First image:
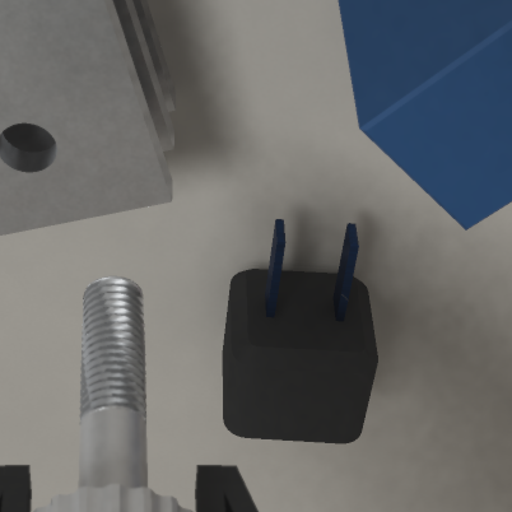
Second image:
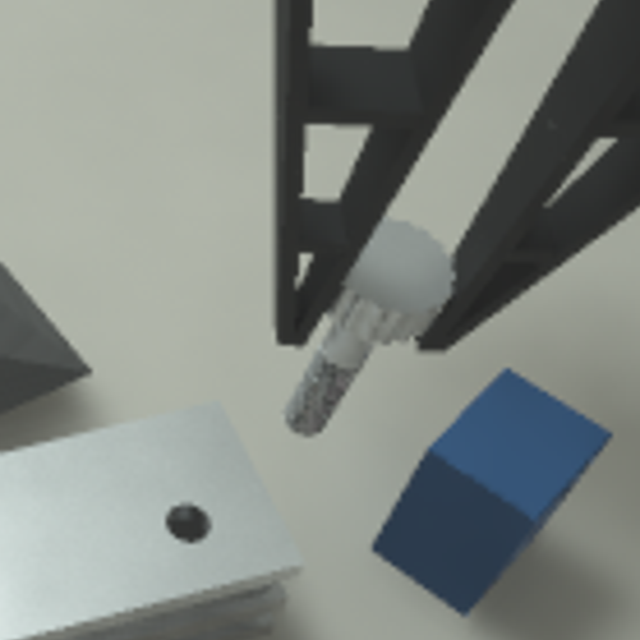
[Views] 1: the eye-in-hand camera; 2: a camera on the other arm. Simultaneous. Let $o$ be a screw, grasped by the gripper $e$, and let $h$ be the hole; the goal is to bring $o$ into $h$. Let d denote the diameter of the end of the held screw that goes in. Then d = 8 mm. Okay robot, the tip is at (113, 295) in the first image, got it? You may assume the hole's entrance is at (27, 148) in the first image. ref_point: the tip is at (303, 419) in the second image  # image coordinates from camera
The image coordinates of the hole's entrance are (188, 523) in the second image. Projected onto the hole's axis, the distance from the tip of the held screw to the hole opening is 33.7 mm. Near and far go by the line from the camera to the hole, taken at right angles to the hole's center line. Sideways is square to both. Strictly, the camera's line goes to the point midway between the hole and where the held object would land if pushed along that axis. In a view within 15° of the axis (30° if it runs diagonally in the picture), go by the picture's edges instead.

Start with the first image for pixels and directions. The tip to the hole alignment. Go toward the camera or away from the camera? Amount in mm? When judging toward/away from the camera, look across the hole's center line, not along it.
3.5 mm away

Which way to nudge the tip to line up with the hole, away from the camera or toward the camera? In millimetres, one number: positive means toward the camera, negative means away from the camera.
-3.5

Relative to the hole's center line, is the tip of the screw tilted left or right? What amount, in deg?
4 deg left

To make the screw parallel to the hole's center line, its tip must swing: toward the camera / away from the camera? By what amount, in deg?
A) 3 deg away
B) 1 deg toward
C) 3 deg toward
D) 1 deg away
A
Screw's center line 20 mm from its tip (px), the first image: (113, 418)
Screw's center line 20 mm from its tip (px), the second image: (341, 355)
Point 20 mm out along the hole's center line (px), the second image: (207, 467)
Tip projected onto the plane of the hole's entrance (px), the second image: (261, 517)
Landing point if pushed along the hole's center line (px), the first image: (126, 143)

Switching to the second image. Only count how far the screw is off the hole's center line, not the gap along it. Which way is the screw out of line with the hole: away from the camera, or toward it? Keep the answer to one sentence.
It is out of line away from the camera.
